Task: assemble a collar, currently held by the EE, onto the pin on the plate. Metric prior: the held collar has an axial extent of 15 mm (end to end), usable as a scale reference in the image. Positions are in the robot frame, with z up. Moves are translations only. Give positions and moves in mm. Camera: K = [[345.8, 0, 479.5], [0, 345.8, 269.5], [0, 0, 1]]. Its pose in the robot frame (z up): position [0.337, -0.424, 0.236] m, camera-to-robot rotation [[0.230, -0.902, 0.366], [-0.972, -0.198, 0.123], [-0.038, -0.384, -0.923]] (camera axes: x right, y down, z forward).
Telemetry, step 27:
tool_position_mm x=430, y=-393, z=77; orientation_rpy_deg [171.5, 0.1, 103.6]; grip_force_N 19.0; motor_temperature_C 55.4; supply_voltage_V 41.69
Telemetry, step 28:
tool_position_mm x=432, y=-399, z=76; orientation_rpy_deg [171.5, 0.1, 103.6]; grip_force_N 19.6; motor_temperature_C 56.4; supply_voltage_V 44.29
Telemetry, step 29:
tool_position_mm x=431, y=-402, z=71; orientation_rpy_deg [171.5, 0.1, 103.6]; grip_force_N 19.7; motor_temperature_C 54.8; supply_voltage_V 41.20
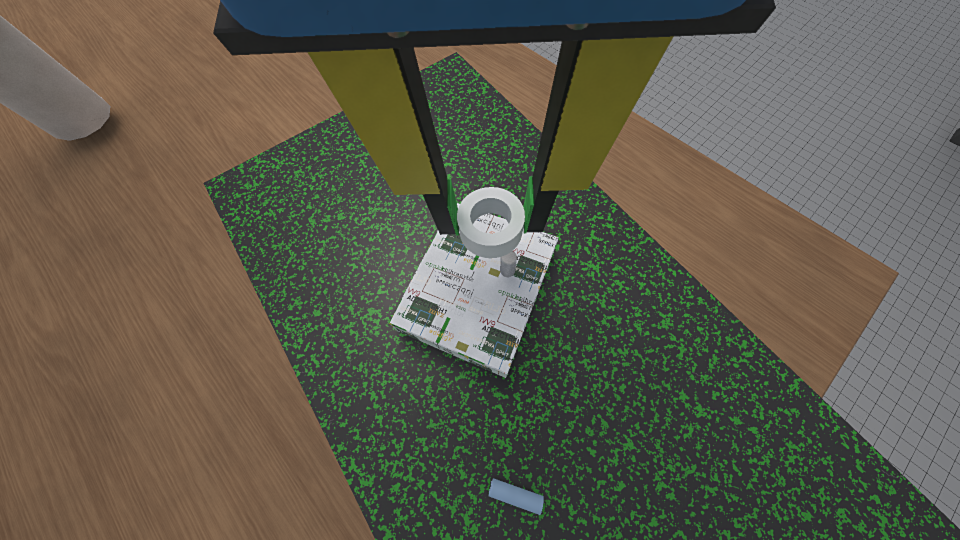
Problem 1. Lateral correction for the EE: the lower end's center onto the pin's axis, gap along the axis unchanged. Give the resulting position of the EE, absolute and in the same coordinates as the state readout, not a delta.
x=426, y=-414, z=71
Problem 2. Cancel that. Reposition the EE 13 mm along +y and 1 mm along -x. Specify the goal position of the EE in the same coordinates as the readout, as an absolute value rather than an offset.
x=430, y=-389, z=71
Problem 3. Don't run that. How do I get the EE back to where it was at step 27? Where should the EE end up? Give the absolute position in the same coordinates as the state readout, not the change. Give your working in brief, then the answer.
Now at x=431, y=-402, z=71
Move by x=-1, y=9, z=6
x: 431 - 1 = 430
y: -402 + 9 = -393
z: 71 + 6 = 77
So: x=430, y=-393, z=77
